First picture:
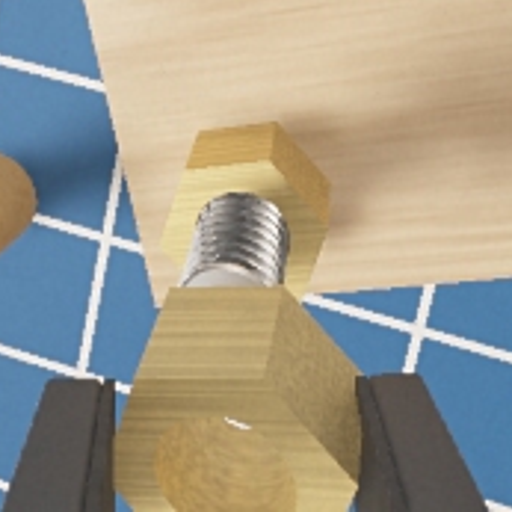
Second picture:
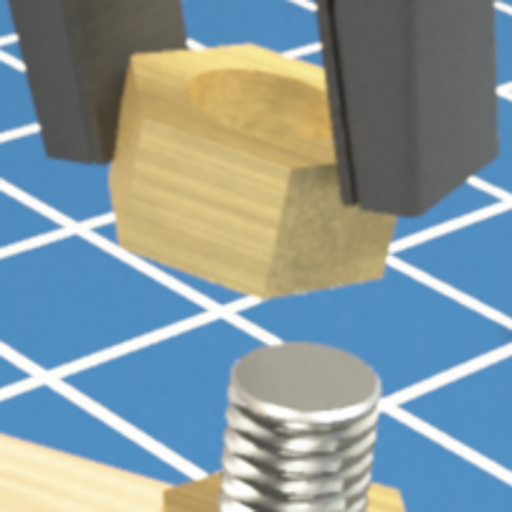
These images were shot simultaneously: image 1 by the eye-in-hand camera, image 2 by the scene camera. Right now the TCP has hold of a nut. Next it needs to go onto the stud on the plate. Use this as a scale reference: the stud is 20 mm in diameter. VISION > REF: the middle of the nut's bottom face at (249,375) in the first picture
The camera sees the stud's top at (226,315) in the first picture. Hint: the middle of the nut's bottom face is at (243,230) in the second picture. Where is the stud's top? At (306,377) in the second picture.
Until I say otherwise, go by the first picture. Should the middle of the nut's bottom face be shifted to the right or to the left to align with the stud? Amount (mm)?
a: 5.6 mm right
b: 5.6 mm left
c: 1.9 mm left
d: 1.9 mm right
b
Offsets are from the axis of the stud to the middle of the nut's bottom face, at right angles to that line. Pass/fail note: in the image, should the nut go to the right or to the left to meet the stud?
To the left
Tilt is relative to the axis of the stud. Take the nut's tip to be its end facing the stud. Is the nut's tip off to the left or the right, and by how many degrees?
The right, 4°
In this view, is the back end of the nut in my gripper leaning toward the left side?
Yes
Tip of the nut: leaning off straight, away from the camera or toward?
Toward
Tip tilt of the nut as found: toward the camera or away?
As found, the tip is tilted 5° toward the camera.
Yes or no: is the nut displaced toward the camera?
Yes
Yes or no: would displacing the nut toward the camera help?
No
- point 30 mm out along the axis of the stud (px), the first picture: (196,460)
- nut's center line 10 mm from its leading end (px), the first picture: (235,433)
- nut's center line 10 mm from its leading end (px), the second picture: (258,156)
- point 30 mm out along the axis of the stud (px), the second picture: (327,162)
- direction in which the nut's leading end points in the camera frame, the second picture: [-0.20, 0.88, 0.43]
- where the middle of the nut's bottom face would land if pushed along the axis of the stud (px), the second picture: (230,378)
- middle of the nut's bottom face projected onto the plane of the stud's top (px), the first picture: (262,284)
